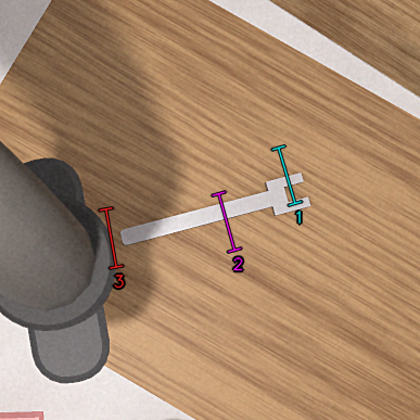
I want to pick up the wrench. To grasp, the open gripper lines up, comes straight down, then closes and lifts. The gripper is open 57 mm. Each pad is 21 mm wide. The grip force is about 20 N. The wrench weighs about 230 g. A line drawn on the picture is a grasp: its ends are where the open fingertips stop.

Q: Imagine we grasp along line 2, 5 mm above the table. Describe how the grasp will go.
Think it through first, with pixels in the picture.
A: Open fingertips: (218, 193) and (234, 250)
Way in: clear.
The fingers overlap it by 4 mm from their tips.
Width at the pads: 15 mm
Once gripped, the pads press on it head-on.
Weight: about 230 g
Center of mass: (222, 211), 2 mm horizontally from the middle of where it's gripped
The pads can hold that.
Answer: It's held firmly, and lifts cleanly.
